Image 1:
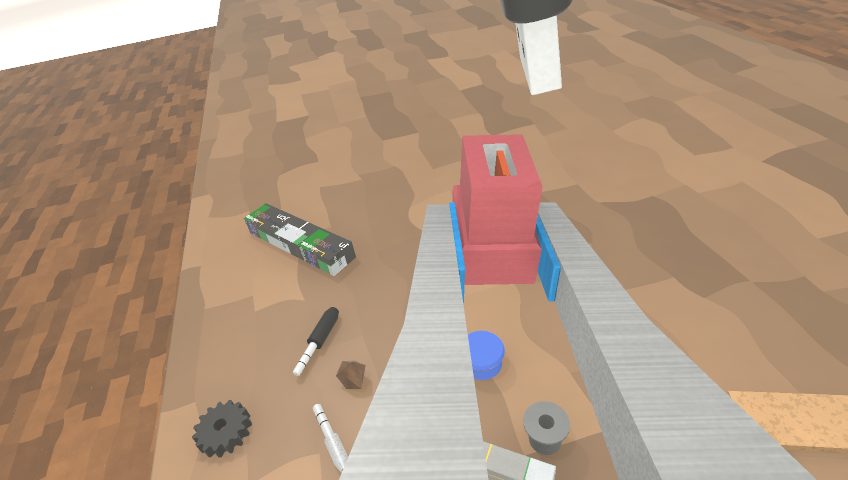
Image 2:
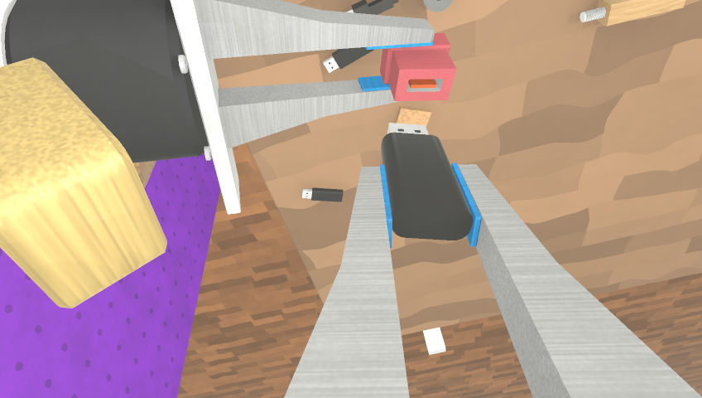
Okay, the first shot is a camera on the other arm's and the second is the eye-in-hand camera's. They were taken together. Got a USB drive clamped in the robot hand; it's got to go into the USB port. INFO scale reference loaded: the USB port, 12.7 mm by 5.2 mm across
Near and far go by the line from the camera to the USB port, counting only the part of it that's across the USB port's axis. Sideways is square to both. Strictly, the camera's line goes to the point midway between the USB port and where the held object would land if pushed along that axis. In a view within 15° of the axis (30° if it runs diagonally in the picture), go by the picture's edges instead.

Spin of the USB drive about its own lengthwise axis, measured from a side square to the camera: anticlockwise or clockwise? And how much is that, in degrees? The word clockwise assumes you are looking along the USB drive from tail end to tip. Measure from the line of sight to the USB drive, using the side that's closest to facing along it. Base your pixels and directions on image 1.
6° anticlockwise

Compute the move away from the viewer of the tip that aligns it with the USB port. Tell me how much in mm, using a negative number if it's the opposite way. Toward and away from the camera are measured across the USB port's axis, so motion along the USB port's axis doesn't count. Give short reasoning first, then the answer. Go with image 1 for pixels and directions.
Image 1: tip at (540, 72), USB port at (499, 158)
Image 2: tip at (406, 130), USB port at (424, 85)
Let g be the gap along the axis, d the offset away from image 1's camera, and s the offset to the right in image 1
s ≈ 5.1 mm
In image 1 it looks 13.6 mm out along the axis: 0.87 g + 0.49 d - 0.01 s = 13.6
In image 2 it looks -10.8 mm across the axis (right is positive): 0.74 d - 0.67 s = -10.8
Solving: g = 21.3 mm, d = -10.0 mm
Answer: +10.0

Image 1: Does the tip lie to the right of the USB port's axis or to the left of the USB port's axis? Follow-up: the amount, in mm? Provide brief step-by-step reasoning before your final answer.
Tip at (540, 72), USB port at (499, 158)
Gap along the axis ≈ 21.3 mm
Pushed straight in, it lands at (523, 188)
Its miss has a component of 27.4 px to the right
Scale that way ≈ 5.32 px/mm
Offset = 27.4 / 5.32 = 5.2 mm
Answer: 5.2 mm right

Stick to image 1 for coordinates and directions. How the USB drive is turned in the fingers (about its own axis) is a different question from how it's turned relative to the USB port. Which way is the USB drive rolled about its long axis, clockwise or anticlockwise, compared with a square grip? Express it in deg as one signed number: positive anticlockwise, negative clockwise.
-6

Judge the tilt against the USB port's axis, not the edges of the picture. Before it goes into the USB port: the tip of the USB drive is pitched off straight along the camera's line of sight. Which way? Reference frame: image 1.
Away from the lens

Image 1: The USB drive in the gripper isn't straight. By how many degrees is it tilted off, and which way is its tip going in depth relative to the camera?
11°, tip away from the camera

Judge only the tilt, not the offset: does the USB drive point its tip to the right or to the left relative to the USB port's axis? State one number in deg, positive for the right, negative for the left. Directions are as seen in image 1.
+13

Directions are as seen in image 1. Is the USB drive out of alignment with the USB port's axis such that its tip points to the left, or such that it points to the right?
Right
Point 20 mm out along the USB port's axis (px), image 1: (509, 57)
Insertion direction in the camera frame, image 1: [0.01, 0.78, 0.63]
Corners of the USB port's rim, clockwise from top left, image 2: (408, 79), (443, 78), (440, 91), (406, 91)
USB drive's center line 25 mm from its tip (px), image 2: (416, 166)
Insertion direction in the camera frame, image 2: [-0.11, -0.75, 0.66]
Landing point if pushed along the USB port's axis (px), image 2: (394, 92)
